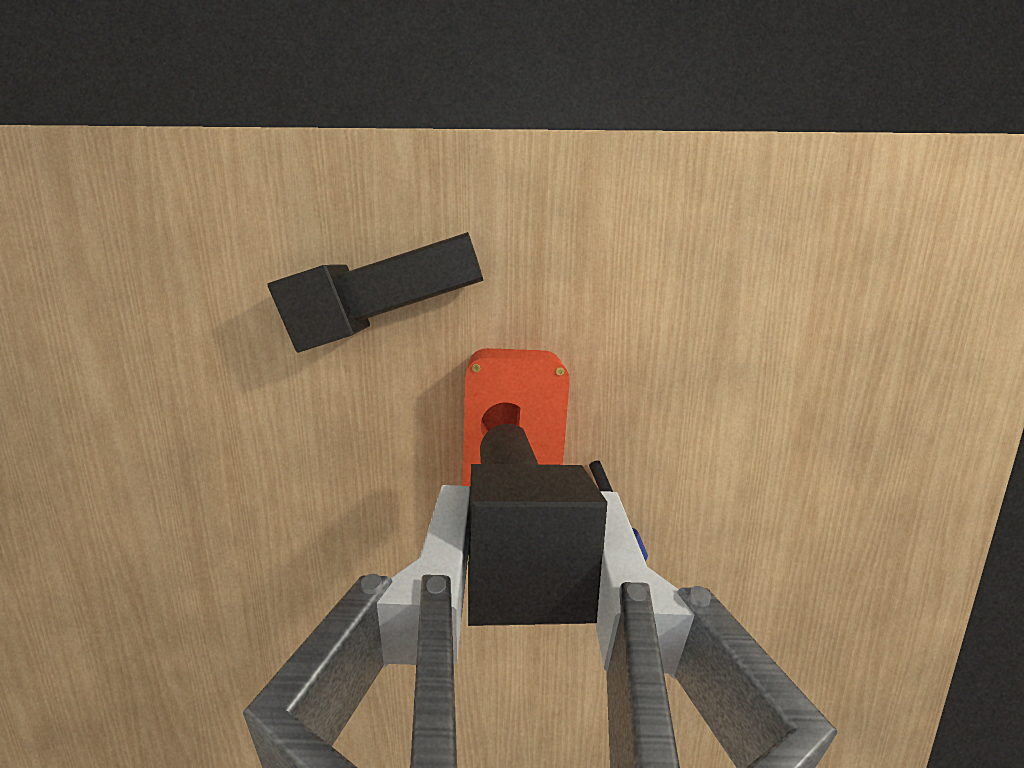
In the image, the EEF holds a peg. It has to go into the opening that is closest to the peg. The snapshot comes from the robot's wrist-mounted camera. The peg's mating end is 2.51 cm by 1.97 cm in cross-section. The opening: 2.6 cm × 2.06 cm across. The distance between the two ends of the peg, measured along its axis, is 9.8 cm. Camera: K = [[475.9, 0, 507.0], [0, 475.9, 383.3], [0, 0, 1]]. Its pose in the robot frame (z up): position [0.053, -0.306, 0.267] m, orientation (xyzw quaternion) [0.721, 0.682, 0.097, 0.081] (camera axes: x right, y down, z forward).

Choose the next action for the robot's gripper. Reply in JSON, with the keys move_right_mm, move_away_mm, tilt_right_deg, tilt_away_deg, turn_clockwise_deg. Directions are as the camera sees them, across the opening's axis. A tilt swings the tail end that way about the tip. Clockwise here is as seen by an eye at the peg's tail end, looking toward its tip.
{"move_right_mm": 0.0, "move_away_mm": 0.3, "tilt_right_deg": -3, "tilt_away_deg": 4, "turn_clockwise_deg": 0}
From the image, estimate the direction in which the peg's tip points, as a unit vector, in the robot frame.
[0.07, -0.06, -1.00]
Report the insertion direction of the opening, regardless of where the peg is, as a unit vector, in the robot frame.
[0.00, 0.00, -1.00]
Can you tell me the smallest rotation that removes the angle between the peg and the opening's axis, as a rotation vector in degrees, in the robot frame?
[3, 4, 0]
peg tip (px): (506, 449)
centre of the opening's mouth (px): (505, 425)
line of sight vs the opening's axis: 20 degrees
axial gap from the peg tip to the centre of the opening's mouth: 34.0 mm
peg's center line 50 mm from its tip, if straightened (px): (510, 503)
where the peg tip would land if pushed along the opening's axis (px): (505, 425)
